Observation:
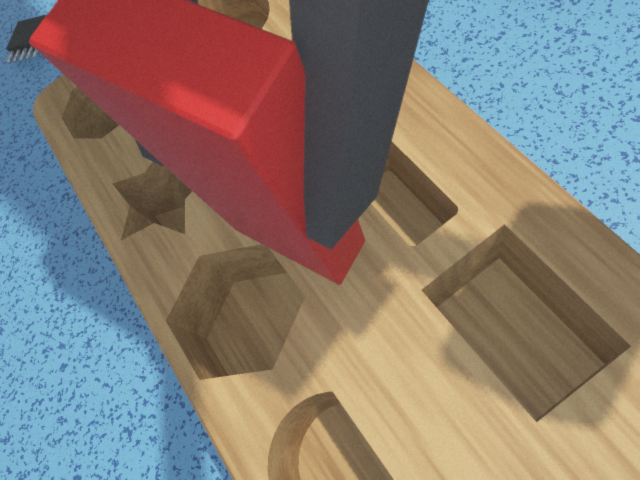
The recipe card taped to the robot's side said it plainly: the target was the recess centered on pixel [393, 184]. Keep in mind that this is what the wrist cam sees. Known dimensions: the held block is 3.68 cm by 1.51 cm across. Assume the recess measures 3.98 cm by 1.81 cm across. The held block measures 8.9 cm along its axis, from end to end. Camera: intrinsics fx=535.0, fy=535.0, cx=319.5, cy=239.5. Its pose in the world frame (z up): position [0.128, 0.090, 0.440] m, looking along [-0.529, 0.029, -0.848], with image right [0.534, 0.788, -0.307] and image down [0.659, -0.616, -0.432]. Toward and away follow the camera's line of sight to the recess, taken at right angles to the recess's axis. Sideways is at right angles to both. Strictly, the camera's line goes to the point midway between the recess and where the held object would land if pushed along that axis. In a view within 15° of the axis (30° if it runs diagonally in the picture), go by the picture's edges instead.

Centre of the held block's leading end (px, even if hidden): (298, 234)
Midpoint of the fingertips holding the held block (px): (255, 180)
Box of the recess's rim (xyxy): [332, 126, 461, 249]
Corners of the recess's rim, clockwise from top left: (332, 160), (376, 126), (461, 210), (412, 249)
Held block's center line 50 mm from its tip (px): (244, 162)
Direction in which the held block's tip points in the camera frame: [0.18, 0.28, 0.94]
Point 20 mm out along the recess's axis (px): (384, 150)
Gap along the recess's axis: 6.8 mm
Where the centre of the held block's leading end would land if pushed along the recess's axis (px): (305, 243)
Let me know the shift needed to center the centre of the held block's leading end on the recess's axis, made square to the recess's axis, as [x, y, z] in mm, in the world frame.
[2.7, 31.9, -0.3]
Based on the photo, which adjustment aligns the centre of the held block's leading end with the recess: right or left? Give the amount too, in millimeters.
Right, 31.7 mm
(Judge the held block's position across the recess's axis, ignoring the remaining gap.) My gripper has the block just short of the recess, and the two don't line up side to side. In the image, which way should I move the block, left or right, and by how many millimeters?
Right, 31.7 mm
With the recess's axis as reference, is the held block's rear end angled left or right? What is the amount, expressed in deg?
Right, 1.7°
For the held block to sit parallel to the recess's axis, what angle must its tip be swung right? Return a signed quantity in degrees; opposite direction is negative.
1.7
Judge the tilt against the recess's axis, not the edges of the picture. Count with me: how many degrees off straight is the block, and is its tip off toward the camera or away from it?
6.4 degrees, away from the camera.
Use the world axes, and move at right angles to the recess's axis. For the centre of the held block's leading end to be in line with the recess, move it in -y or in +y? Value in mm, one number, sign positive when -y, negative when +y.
-31.9
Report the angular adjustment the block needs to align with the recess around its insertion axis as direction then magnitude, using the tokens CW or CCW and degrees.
CW 23.3
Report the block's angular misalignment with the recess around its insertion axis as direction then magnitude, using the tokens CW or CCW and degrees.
CCW 23.3
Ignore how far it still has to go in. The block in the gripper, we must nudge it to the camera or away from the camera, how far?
Away from the camera, 4.5 mm.
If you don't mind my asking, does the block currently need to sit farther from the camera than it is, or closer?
farther
